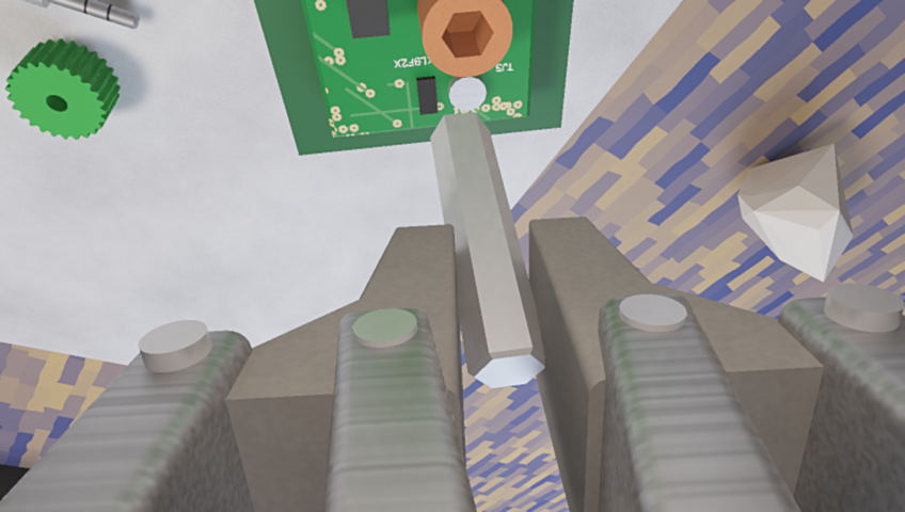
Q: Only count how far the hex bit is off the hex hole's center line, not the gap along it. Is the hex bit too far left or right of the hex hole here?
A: left

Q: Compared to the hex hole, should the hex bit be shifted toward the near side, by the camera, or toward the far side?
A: Toward the near side, 1.9 mm.

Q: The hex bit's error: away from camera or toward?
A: Away from the camera.

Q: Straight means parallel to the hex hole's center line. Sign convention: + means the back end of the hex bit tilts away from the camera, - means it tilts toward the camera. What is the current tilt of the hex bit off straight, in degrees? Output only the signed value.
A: +6
